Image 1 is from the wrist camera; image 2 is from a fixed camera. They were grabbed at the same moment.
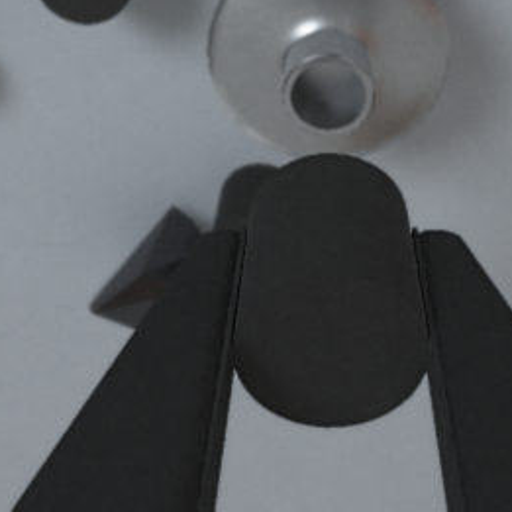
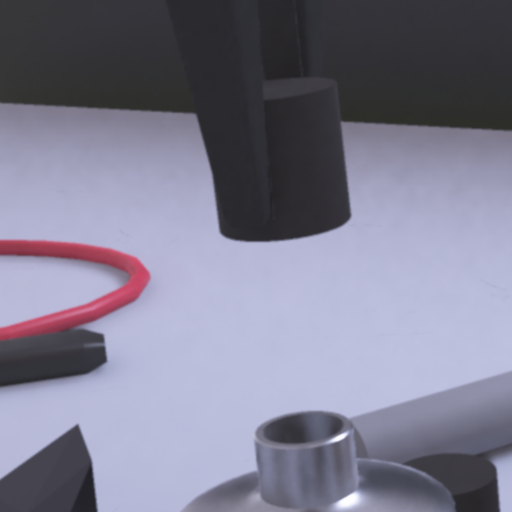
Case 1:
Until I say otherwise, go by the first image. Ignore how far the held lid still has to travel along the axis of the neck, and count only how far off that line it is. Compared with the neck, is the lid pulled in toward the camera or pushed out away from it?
Pulled in
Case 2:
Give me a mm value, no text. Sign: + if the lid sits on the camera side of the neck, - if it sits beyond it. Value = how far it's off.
0.7
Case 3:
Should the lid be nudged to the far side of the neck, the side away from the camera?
Yes
